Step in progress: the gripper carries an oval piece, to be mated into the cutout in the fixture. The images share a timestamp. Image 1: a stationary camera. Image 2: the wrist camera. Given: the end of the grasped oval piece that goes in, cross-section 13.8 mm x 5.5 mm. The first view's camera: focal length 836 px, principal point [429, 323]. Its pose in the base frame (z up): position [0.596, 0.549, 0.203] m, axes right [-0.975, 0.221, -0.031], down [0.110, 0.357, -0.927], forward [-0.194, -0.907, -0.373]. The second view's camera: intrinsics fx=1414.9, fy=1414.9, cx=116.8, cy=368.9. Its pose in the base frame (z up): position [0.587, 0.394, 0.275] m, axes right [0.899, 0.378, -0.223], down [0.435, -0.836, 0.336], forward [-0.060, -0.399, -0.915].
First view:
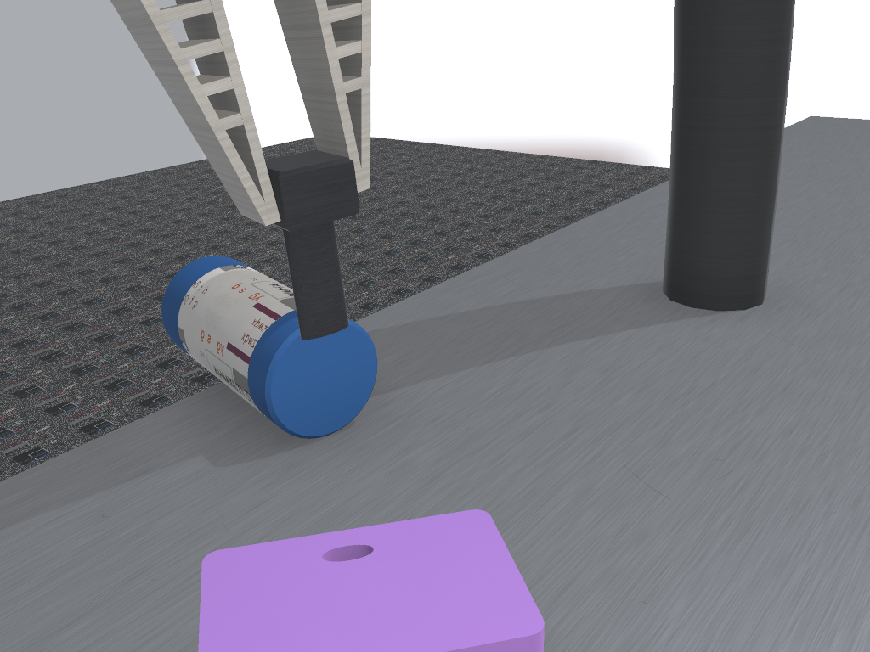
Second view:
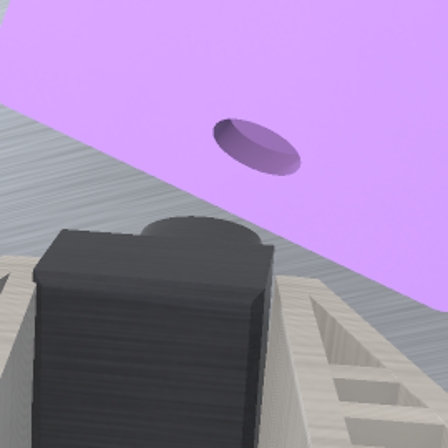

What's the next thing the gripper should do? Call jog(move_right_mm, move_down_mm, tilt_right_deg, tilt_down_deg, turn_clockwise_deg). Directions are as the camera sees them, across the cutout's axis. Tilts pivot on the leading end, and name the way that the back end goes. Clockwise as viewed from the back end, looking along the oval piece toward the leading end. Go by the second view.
jog(-3.4, 3.9, -3, -2, 21)
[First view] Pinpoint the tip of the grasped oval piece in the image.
[325, 331]
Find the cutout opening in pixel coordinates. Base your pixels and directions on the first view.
[347, 553]
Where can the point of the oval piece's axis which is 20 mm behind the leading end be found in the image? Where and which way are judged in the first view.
[313, 258]
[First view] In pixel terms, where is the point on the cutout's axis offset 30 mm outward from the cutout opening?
[340, 466]
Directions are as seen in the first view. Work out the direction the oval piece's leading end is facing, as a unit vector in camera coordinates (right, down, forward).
[0.10, 0.92, 0.38]
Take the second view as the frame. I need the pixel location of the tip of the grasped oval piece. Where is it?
[200, 239]
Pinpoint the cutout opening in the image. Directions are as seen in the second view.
[256, 147]
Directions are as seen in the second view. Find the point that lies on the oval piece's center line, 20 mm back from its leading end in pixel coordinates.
[178, 296]
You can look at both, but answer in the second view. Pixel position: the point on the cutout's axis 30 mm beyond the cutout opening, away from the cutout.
[228, 187]
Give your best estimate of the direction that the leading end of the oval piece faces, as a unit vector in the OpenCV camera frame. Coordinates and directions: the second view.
[0.17, -0.37, 0.91]
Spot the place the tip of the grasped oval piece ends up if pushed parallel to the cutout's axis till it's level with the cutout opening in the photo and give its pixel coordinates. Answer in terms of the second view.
[278, 123]
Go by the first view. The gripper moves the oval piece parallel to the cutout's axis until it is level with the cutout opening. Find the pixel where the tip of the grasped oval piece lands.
[344, 564]
